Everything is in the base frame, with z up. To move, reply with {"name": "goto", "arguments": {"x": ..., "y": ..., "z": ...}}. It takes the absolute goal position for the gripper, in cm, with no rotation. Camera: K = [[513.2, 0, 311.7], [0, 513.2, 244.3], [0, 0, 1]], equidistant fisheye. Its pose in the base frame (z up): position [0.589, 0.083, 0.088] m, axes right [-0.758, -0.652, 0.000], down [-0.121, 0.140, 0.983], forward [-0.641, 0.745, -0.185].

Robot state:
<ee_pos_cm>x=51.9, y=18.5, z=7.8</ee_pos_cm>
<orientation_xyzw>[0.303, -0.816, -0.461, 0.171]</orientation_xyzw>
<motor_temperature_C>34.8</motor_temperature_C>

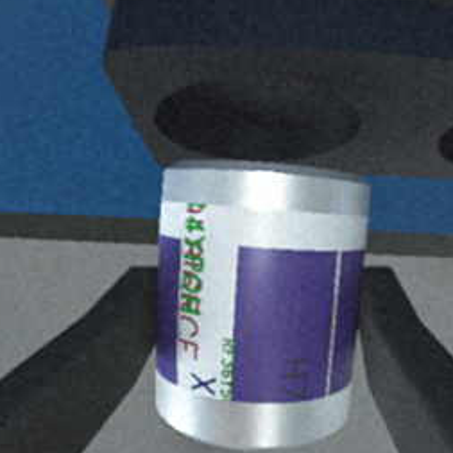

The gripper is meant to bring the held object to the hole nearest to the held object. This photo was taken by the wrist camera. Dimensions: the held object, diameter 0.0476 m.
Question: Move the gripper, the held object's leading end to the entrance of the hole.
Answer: {"name": "goto", "arguments": {"x": 51.7, "y": 19.2, "z": 6.4}}
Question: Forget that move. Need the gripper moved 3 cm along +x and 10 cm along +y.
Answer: {"name": "goto", "arguments": {"x": 54.9, "y": 28.5, "z": 7.8}}
